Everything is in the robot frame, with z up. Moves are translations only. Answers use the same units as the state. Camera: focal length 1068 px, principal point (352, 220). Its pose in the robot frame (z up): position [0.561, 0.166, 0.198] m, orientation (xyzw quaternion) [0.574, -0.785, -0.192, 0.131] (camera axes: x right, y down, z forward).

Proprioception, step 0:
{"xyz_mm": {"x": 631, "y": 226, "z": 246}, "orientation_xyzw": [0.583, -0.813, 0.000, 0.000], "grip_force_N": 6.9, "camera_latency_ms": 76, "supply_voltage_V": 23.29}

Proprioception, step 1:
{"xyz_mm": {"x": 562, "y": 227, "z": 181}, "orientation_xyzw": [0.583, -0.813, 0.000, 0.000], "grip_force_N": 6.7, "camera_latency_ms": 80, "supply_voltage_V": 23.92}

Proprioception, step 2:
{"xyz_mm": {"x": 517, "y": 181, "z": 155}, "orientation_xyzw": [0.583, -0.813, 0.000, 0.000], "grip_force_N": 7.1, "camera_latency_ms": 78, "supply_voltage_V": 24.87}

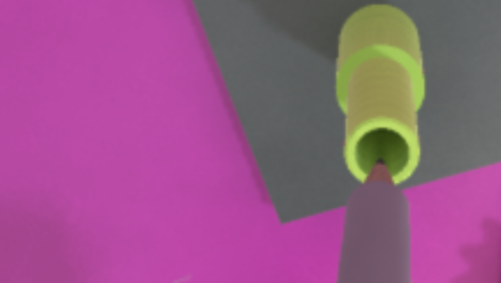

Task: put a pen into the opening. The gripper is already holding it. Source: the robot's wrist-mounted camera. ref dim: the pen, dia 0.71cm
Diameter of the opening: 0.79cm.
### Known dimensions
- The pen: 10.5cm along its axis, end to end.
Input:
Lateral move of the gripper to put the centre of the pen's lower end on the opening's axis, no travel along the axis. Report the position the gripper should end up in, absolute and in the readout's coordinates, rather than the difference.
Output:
{"x": 511, "y": 183, "z": 155}
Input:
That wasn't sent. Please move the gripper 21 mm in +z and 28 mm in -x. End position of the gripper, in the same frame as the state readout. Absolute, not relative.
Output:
{"x": 489, "y": 181, "z": 176}
